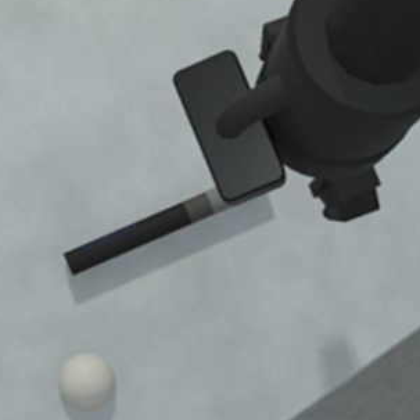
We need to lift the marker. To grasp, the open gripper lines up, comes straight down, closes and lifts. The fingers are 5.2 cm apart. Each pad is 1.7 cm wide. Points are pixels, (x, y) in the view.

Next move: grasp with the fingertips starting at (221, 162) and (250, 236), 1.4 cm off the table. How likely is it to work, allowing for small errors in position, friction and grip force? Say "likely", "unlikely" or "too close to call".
unlikely
